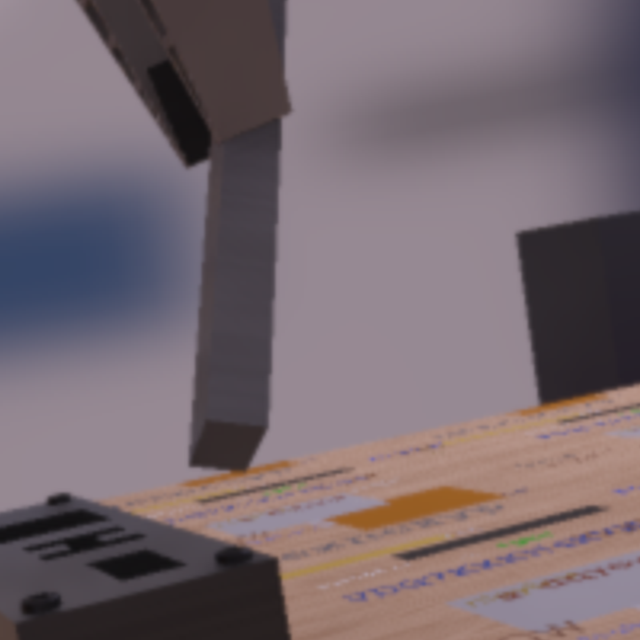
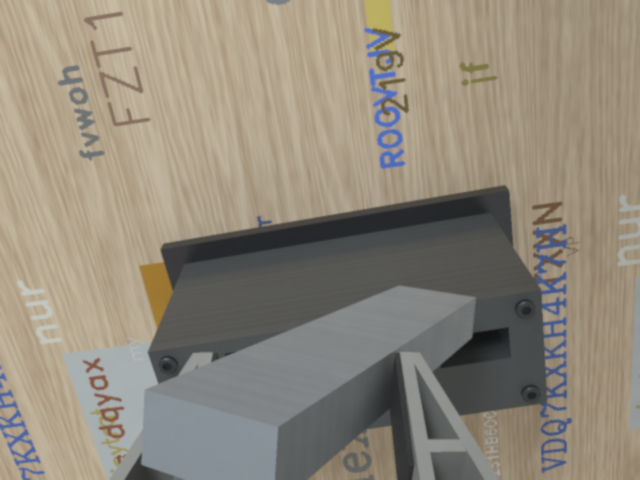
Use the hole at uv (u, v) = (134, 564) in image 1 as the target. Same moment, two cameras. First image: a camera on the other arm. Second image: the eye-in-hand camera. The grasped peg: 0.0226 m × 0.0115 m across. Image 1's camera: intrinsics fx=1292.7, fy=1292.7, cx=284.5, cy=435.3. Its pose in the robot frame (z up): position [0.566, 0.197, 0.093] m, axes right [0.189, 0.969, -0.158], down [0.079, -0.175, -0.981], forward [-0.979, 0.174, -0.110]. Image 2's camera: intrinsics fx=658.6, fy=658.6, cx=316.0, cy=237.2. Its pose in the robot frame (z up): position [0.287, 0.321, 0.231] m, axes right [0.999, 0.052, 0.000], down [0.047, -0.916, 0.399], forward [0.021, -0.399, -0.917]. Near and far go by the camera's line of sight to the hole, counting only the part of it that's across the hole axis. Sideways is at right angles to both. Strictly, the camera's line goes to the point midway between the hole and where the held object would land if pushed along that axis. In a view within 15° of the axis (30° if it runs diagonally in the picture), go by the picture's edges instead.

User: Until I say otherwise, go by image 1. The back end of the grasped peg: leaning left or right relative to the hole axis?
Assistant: Right
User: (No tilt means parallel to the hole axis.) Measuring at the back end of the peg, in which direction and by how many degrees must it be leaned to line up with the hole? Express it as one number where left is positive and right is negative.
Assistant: +13°
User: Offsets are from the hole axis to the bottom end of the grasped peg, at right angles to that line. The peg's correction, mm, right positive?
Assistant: -20 mm
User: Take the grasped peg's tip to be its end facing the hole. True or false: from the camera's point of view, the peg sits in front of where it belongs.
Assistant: False
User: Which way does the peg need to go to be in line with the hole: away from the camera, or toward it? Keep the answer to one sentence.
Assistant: It needs to go toward the camera.
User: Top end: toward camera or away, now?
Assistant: away
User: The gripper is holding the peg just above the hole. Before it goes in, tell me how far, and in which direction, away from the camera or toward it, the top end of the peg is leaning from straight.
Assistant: 30 degrees, away from the camera
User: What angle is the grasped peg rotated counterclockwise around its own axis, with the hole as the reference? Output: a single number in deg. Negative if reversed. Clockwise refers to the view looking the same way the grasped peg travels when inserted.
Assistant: -10
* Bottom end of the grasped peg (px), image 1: (227, 447)
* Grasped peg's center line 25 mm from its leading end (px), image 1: (233, 330)
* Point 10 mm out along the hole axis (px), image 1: (125, 508)
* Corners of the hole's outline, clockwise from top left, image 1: (84, 563), (146, 549), (188, 565), (122, 581)
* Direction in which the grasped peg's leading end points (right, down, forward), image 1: [-0.03, 0.91, -0.41]
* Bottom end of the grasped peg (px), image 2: (434, 310)
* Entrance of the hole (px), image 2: (474, 348)
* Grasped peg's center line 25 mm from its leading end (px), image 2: (405, 327)
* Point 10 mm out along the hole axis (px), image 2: (481, 365)
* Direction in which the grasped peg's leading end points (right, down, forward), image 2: [0.45, -0.07, 0.89]
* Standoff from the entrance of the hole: 15 mm
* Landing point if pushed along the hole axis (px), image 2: (426, 286)
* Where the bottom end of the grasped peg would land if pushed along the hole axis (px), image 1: (240, 525)
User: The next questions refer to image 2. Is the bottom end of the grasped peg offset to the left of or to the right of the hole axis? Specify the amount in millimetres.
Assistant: 7 mm left
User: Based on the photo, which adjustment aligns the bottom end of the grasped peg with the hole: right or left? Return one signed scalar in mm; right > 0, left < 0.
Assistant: 7
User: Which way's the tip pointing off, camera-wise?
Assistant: Away from the camera.
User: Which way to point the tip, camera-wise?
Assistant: Toward the camera.
